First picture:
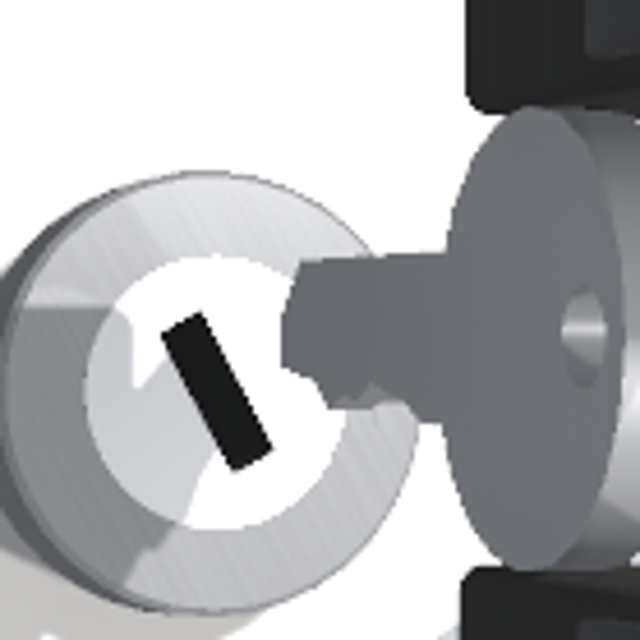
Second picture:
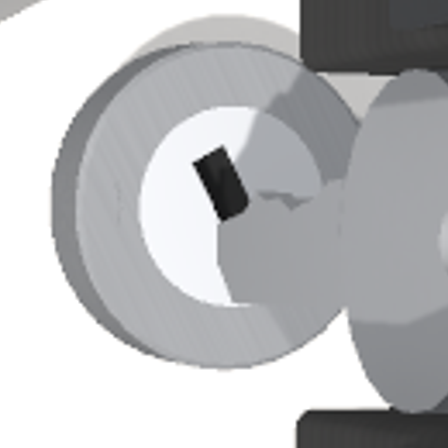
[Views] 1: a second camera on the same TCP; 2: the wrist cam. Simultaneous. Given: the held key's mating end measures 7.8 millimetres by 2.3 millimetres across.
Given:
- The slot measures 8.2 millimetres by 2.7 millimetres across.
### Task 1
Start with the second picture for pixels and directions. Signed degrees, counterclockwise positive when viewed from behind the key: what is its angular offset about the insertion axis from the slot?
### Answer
-29.1
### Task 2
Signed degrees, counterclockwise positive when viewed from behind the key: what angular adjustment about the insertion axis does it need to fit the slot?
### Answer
+29.1
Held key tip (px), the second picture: [232, 243]
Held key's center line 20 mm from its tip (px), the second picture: [356, 242]
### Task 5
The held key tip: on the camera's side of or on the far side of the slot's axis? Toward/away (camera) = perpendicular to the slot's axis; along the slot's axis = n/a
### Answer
Camera's side
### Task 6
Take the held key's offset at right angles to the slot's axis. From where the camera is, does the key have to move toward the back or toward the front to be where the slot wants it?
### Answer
back
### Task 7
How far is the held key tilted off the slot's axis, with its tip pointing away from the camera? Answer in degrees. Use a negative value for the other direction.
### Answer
1.5
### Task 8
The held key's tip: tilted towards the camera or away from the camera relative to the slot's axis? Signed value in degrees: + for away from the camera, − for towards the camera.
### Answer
1.5
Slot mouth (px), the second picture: [232, 206]
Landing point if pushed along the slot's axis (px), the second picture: [199, 239]
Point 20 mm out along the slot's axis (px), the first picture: [350, 378]
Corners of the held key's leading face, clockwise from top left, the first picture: [278, 317], [322, 318], [321, 366], [278, 365]
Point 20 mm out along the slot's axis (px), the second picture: [358, 215]
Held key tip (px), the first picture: [300, 342]
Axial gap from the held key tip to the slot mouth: 6 mm
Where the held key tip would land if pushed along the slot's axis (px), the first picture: [262, 347]
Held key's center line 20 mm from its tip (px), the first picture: [458, 340]
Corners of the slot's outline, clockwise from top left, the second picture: [191, 162], [223, 144], [273, 249], [242, 267]
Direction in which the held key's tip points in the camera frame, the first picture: [-0.36, 0.00, 0.93]
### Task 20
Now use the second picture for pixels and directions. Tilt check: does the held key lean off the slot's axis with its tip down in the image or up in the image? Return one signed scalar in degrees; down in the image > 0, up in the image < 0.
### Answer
2.4
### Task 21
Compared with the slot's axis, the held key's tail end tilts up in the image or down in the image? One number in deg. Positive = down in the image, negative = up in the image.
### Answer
-2.4
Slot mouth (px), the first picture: [216, 392]
